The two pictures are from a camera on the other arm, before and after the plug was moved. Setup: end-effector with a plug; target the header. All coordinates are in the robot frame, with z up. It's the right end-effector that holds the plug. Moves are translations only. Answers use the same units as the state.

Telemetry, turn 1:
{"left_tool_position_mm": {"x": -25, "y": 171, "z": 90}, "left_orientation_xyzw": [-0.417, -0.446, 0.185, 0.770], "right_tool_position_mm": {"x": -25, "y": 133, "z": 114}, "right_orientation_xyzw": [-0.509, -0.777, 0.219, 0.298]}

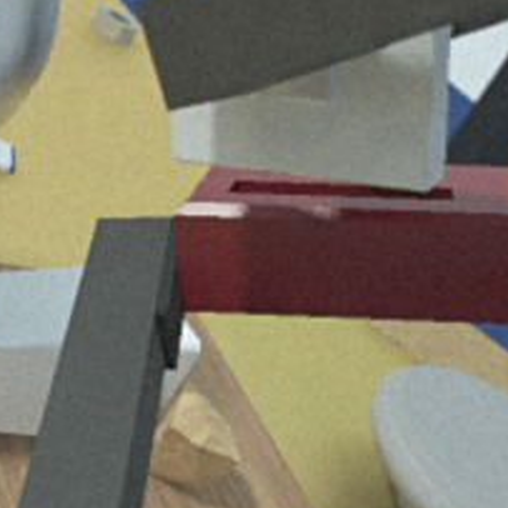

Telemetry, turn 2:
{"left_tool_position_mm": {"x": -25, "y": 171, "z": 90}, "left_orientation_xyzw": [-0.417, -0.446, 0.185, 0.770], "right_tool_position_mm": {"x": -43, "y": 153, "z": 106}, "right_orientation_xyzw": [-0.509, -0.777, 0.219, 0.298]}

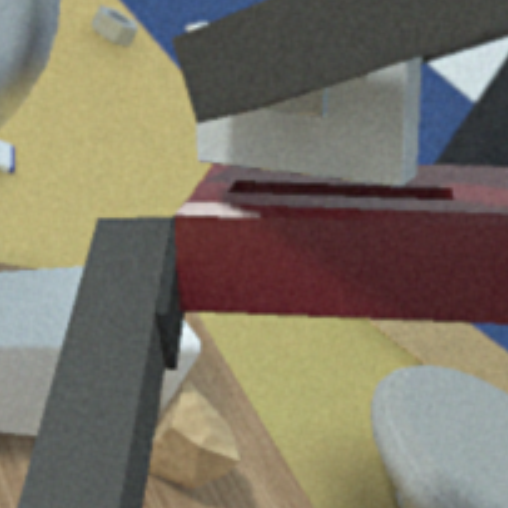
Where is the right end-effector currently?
{"x": -43, "y": 153, "z": 106}
